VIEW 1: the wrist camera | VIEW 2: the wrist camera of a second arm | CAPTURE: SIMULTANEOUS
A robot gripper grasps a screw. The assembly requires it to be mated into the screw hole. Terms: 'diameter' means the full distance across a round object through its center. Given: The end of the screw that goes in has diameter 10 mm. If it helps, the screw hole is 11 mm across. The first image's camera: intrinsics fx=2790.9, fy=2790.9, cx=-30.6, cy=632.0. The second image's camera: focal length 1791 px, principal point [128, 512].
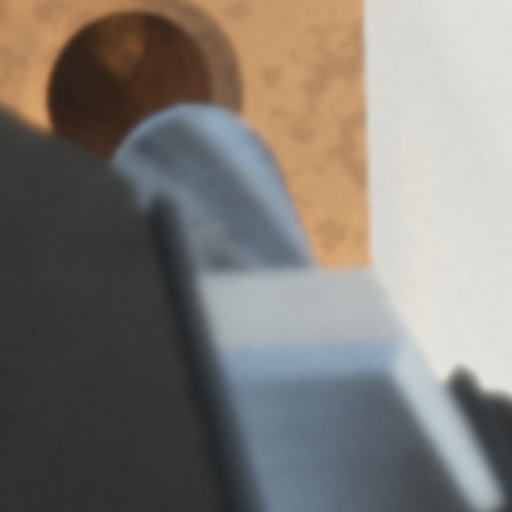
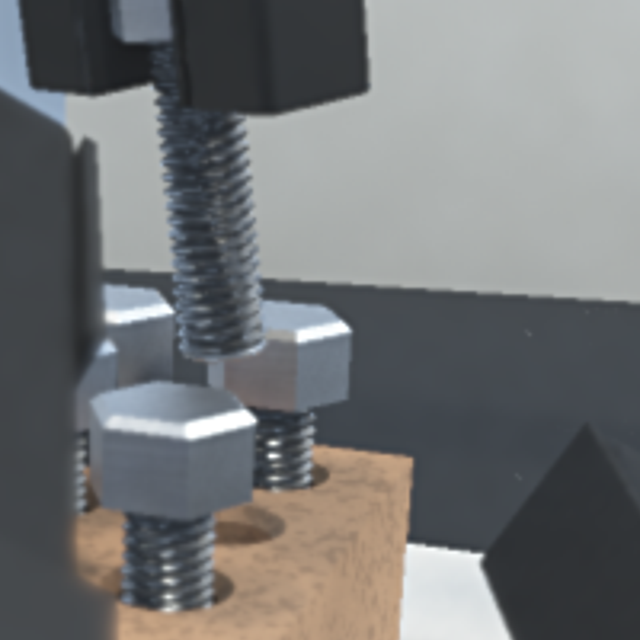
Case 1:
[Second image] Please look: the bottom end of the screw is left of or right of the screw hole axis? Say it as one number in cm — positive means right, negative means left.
-0.08
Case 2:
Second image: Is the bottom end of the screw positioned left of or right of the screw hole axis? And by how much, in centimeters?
0.08 cm left
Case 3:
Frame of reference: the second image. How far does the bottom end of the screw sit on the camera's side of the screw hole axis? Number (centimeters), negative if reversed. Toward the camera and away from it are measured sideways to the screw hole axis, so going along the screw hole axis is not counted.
0.03
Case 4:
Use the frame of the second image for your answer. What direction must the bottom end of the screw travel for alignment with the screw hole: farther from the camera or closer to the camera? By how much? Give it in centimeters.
0.03 cm farther
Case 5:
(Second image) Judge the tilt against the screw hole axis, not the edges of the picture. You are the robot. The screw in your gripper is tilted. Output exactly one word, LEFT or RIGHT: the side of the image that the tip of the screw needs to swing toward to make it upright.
LEFT
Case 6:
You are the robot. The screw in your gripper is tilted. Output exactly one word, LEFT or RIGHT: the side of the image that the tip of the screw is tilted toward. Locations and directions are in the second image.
RIGHT
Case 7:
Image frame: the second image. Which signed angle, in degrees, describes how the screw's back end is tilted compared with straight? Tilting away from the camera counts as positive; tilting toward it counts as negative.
-3°
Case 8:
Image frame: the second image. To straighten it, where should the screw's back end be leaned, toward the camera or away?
It should be leaned away from the camera.
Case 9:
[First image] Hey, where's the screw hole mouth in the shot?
[134, 101]
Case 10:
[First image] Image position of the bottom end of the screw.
[191, 186]
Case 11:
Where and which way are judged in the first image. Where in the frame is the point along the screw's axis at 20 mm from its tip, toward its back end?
[231, 312]
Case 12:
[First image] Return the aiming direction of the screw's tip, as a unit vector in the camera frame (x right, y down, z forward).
[-0.03, -0.46, 0.89]
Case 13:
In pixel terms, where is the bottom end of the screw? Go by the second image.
[224, 349]
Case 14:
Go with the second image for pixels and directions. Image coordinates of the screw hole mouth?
[224, 524]
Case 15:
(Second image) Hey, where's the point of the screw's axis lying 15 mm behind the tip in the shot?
[211, 218]
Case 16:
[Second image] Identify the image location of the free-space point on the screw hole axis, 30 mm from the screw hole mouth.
[233, 270]
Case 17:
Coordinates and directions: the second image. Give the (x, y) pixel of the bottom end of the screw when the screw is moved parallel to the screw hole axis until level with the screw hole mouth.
[218, 524]
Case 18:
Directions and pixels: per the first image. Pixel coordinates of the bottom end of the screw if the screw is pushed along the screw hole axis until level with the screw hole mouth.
[124, 110]
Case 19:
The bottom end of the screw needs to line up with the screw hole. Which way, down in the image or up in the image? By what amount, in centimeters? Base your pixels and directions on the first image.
0.06 cm up
